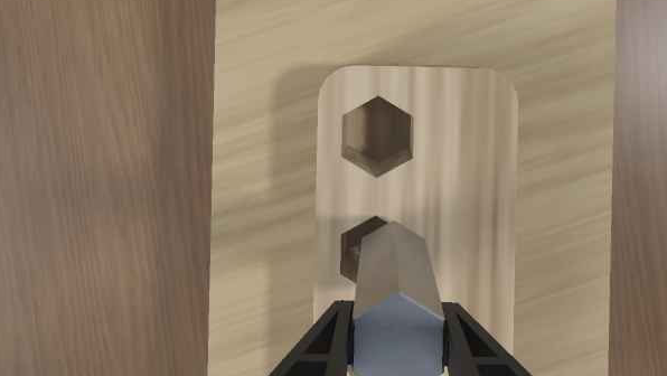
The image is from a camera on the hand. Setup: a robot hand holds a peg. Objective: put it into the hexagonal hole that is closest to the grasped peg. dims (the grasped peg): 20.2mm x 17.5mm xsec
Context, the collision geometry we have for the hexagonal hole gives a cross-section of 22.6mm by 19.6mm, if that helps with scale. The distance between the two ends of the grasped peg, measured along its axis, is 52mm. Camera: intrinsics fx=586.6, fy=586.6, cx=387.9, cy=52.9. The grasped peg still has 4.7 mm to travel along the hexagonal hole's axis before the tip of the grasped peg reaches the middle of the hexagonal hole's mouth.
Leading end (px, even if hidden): (393, 256)
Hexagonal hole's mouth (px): (375, 254)
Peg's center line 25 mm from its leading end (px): (395, 290)
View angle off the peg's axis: 18 degrees
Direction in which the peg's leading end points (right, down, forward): [-0.01, 0.02, 1.00]
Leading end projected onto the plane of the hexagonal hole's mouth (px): (393, 250)
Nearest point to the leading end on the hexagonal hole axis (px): (374, 260)
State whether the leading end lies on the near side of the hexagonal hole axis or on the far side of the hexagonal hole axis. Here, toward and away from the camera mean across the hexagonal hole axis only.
Near side
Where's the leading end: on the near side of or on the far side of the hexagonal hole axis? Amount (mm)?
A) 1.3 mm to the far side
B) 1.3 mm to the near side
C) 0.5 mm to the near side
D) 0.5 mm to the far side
B
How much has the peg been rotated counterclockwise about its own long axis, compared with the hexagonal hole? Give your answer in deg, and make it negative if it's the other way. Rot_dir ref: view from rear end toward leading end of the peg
0
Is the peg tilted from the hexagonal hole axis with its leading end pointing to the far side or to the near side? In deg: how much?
1 degree to the far side
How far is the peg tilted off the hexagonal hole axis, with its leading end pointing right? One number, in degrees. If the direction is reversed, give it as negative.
-1
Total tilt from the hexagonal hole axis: 1 degree
